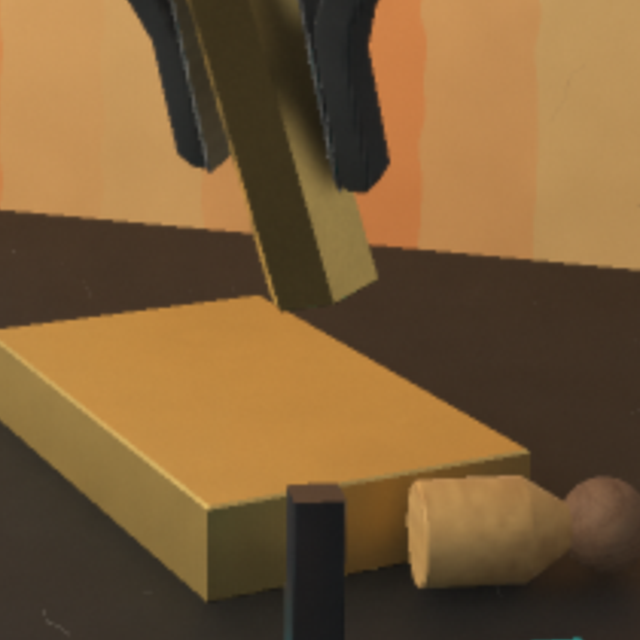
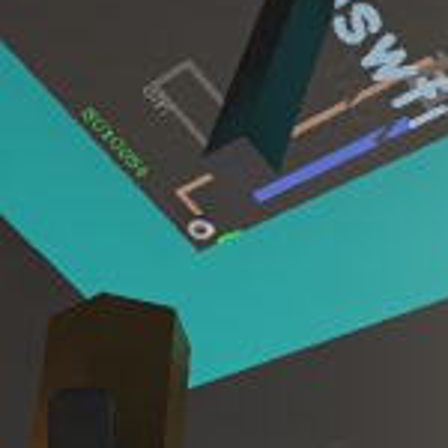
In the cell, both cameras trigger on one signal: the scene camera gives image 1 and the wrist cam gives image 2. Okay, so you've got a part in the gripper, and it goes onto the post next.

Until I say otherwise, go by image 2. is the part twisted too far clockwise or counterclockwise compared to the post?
counterclockwise
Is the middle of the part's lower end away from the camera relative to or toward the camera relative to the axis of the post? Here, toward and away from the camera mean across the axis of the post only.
Away
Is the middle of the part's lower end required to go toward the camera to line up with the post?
Yes
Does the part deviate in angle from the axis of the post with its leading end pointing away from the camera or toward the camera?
Toward
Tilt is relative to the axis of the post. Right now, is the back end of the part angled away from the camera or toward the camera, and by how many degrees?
Away from the camera, 9 degrees
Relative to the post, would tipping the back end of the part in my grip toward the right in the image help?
No
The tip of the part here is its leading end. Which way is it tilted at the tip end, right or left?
left
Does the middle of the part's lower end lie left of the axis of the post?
Yes
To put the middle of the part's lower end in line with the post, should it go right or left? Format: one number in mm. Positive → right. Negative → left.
5
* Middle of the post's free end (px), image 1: (316, 492)
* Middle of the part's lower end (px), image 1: (324, 288)
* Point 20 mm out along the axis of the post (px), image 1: (318, 331)
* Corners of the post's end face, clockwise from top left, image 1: (286, 485), (337, 482), (346, 500), (294, 503)
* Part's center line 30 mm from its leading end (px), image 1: (259, 59)
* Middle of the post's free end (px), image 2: (238, 169)
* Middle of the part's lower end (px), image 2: (121, 329)
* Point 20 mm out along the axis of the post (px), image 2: (191, 296)
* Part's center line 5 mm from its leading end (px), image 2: (116, 373)
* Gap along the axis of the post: 23 mm
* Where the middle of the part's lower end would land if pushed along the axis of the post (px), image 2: (181, 182)
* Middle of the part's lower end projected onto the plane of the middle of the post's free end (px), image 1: (321, 473)
